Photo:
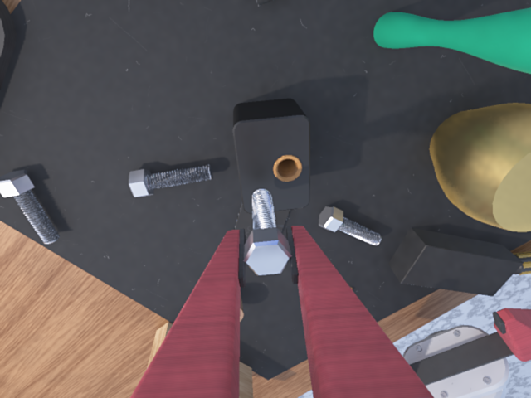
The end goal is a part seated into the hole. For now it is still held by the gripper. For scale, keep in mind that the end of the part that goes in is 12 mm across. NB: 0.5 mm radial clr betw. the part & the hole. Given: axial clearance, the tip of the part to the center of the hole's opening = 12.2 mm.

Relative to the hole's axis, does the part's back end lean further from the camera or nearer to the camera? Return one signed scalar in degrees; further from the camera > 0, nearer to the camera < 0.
-2

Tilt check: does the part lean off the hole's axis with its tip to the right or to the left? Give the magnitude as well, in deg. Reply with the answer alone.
right, 1°

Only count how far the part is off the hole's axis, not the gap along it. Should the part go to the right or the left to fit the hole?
It should go to the right.

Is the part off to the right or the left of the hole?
It's off to the left.

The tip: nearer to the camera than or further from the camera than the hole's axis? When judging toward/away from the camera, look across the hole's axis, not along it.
further

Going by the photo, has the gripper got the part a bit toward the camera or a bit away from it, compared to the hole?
A bit away from the camera, 8.1 mm.

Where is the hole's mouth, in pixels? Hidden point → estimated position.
(287, 169)

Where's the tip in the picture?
(261, 197)

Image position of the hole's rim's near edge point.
(285, 159)

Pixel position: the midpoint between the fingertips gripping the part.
(265, 231)

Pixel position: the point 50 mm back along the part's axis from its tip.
(266, 248)

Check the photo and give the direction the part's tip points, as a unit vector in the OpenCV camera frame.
[-0.06, -0.48, 0.87]

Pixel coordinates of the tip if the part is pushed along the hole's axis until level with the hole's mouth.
(260, 187)

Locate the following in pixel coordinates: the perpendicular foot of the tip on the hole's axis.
(290, 177)

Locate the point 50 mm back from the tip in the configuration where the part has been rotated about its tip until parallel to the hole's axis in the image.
(269, 251)
